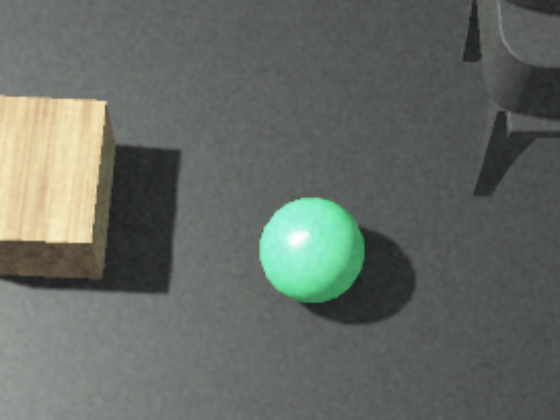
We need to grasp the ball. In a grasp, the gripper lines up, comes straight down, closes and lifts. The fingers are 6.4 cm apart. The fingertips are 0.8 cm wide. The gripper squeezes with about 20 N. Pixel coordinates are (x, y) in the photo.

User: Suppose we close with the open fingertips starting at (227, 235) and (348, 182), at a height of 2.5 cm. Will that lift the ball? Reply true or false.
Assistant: false
